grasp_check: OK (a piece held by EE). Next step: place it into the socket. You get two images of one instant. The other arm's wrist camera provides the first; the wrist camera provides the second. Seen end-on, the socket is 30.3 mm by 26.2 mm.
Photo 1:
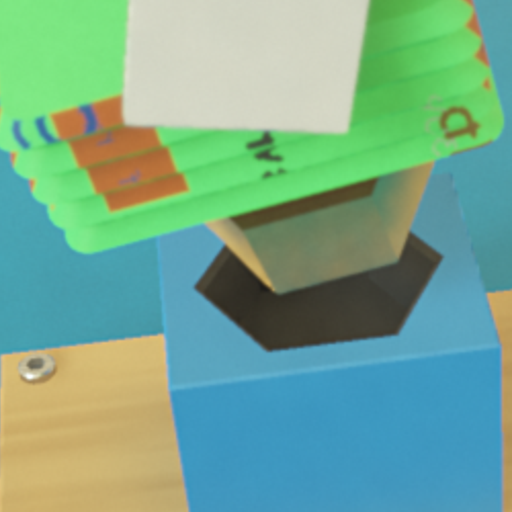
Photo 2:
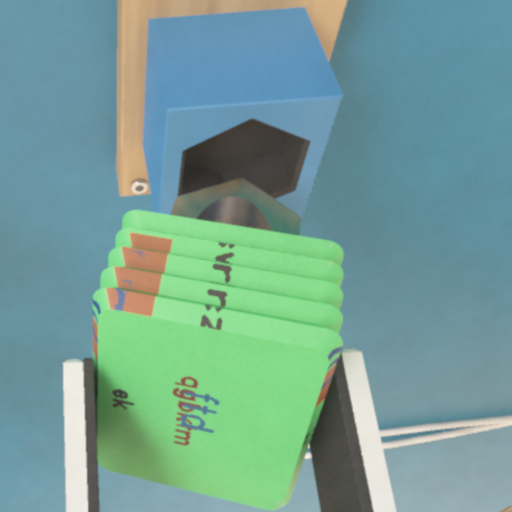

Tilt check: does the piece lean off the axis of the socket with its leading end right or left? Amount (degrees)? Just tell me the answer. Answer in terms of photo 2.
right, 15 deg
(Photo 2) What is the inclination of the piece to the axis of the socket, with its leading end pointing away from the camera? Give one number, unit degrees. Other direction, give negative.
18
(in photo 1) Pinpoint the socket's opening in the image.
[319, 271]
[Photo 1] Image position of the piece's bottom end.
[321, 193]
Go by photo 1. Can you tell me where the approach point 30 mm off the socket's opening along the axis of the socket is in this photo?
[302, 76]
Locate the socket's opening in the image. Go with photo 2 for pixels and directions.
[241, 171]
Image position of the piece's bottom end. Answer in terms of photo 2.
[233, 231]
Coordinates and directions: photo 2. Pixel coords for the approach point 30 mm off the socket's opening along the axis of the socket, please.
[271, 279]
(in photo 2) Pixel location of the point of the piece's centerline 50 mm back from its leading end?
[197, 418]
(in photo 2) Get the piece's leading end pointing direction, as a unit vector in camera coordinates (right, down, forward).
[0.28, -0.63, 0.72]
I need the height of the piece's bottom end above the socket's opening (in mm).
16.3 mm
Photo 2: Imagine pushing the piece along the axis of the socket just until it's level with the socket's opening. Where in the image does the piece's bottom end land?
[219, 175]
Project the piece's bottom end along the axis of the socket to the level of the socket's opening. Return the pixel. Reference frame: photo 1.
[330, 295]
